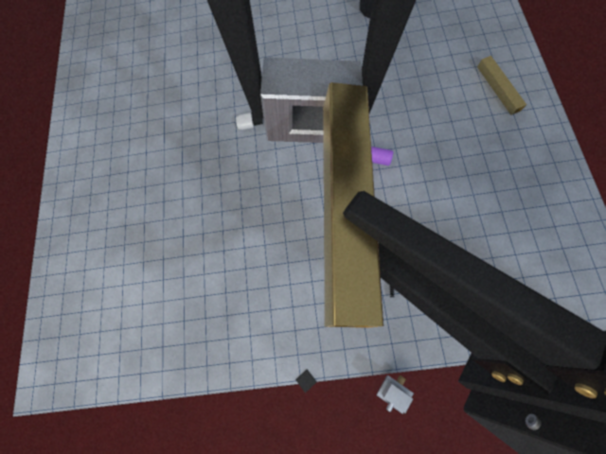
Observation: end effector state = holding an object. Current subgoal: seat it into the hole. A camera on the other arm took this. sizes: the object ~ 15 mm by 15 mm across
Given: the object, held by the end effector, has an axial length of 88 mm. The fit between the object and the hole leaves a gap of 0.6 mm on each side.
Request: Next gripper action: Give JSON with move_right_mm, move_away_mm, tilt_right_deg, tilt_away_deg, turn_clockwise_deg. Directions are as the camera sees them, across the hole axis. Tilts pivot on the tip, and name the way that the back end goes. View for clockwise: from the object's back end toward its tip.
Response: {"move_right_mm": -14.6, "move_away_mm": 13.1, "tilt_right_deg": 0, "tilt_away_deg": 0, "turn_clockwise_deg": -5}
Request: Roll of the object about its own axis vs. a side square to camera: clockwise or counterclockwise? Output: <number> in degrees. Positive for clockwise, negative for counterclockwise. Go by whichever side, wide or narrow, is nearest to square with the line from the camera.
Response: 15
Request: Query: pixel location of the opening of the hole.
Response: (310, 121)
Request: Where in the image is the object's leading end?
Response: (344, 98)
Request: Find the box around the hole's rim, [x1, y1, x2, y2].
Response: [291, 107, 330, 133]
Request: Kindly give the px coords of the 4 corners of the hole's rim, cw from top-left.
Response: (291, 107), (330, 109), (326, 133), (291, 131)
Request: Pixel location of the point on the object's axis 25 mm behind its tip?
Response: (346, 151)
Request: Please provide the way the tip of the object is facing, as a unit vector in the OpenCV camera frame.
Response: [0.02, -0.94, 0.34]
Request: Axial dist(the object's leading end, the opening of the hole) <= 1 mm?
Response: Yes
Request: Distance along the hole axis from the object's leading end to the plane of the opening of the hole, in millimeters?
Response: 0.2 mm
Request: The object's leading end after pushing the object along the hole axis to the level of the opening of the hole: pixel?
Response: (344, 98)
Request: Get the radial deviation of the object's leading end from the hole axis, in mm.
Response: 19.6
